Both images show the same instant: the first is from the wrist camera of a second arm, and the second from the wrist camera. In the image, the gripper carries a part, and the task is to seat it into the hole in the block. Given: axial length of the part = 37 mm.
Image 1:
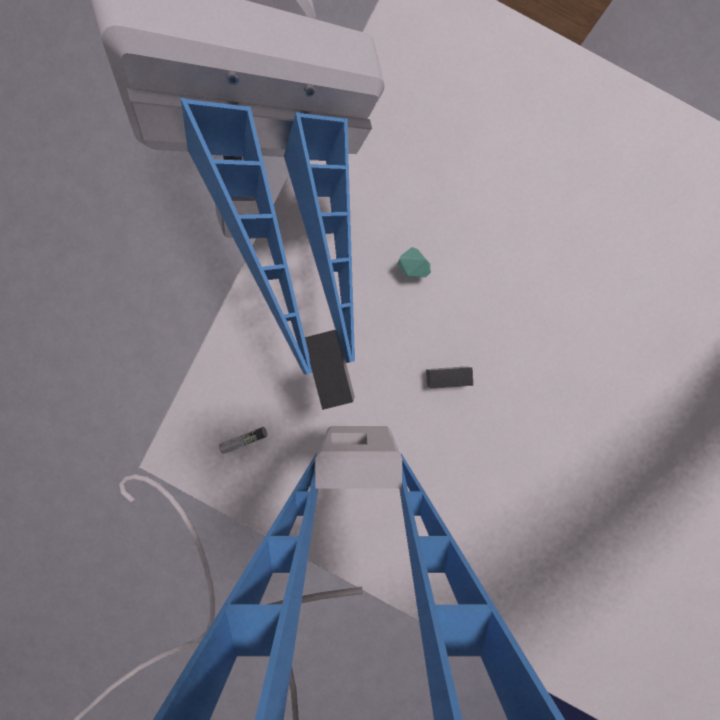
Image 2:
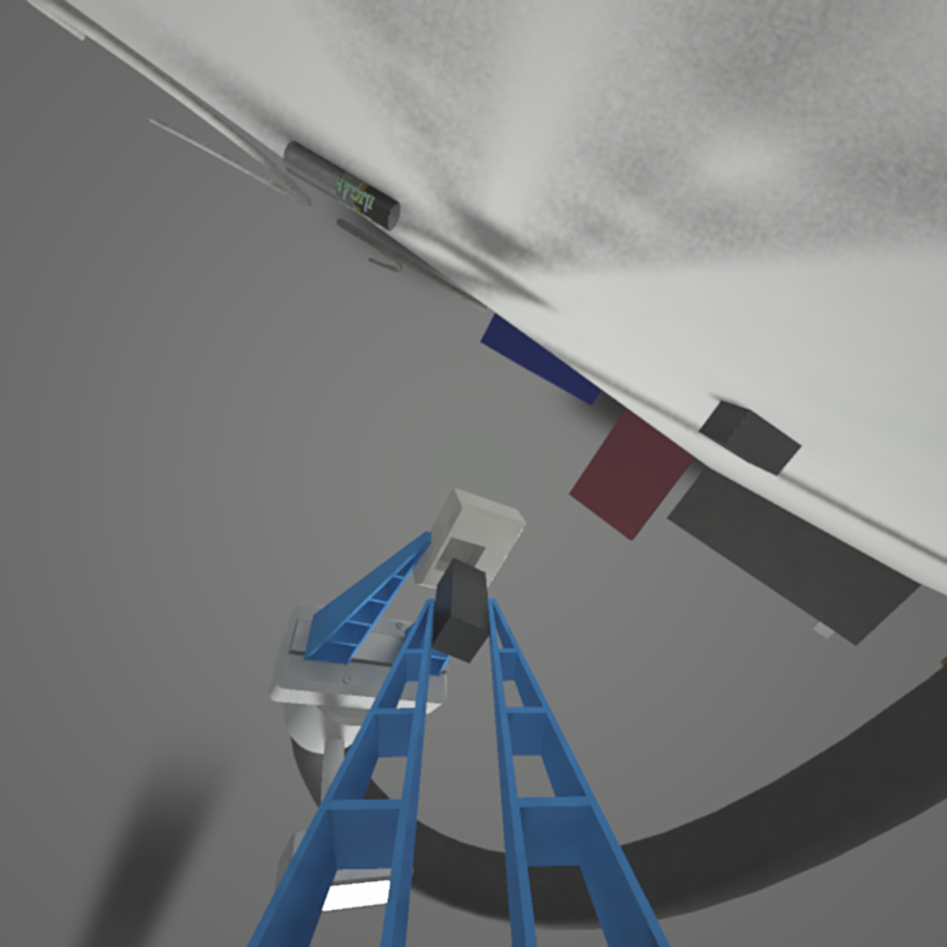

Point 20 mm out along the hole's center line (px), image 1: (348, 400)
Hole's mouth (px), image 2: (460, 558)
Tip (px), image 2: (461, 578)
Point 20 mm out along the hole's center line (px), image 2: (469, 585)
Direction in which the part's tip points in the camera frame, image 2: [-0.02, -0.34, 0.94]
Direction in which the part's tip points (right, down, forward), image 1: [0.25, 0.97, 0.04]
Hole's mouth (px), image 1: (348, 438)

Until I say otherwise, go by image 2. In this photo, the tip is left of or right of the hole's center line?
Left

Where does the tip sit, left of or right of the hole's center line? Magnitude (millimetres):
2.6 mm left
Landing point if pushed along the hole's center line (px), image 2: (452, 553)
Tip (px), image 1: (339, 403)
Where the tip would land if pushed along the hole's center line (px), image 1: (339, 437)

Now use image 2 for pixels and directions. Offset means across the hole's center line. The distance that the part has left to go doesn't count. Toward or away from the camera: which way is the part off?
Toward the camera
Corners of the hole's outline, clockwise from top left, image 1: (331, 433), (366, 433), (367, 444), (327, 444)

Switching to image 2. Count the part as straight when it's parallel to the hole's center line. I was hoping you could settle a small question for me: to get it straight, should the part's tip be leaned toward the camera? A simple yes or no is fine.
Yes

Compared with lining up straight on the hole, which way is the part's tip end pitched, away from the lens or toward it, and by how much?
Away from the lens, 10°

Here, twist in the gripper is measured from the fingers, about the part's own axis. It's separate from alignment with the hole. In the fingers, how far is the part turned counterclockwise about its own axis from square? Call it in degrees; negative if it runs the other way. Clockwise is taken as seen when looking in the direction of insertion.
-28
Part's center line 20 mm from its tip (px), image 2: (460, 608)
